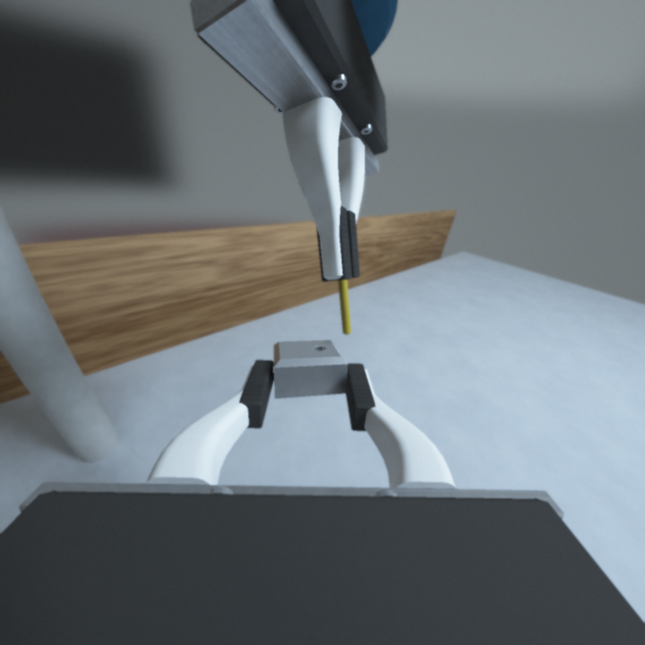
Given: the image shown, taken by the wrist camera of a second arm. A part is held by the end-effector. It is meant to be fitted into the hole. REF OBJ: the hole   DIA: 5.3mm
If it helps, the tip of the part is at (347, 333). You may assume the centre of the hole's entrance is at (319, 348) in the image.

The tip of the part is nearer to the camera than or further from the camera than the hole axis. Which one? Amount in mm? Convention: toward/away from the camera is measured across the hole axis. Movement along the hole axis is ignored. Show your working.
Tip at (347, 333), hole at (319, 348)
Gap along the axis ≈ 5.1 mm
Pushed straight in, it lands at (346, 343)
Its miss has a component of 5.8 px further from the camera
Scale that way ≈ 0.76 px/mm
Offset = 5.8 / 0.76 = 7.6 mm
=> further, 7.6 mm
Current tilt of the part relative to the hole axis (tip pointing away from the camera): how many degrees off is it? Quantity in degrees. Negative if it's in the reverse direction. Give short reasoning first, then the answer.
If it were straight, the part would be seen about 73° from end-on
It's seen about 73° from end-on
Its rear end leans 73 - 73 = 0°
=> 0
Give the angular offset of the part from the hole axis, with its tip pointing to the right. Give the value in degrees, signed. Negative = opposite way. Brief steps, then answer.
Tip at (347, 333)
20 mm back along its center line: (343, 290)
If it were straight, that would be at (349, 290)
The difference has a component of 6.2 px to the left
At about 2.25 px/mm, that's 6.2 / 2.25 = 2.8 mm
Its rear end leans asin(2.8 / 20) = 8° that way, so its tip points to the right
=> 8
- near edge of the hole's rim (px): (319, 350)
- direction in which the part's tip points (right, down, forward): [0.11, 0.96, 0.24]
